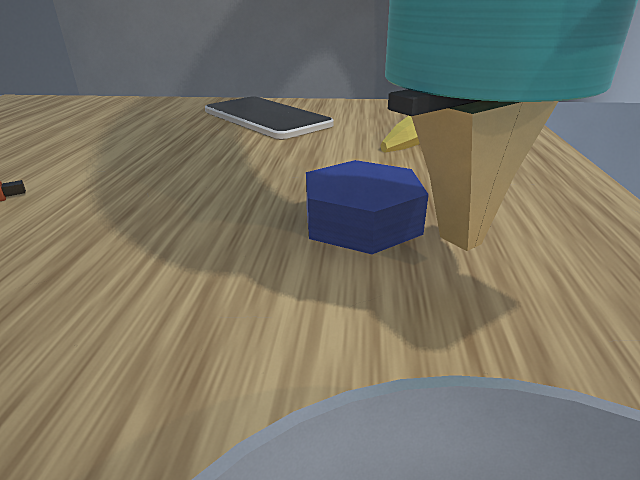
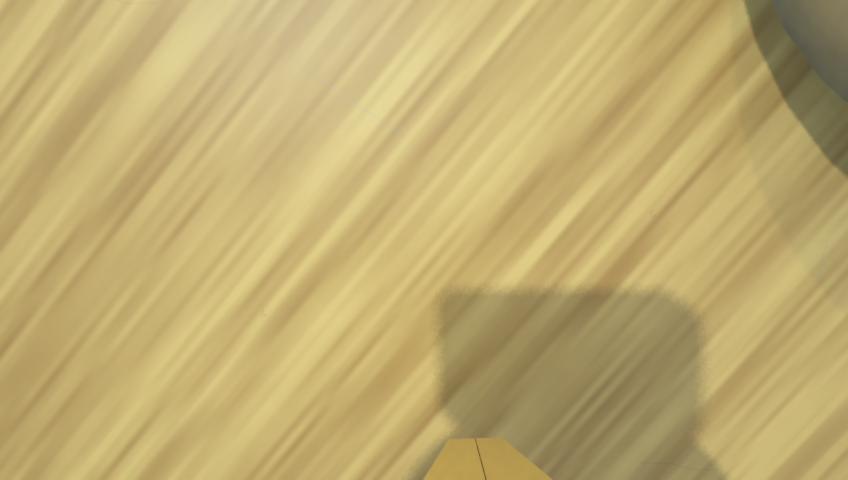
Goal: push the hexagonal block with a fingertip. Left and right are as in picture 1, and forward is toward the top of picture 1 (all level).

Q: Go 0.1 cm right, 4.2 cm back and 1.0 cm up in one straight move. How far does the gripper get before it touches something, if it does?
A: All the way
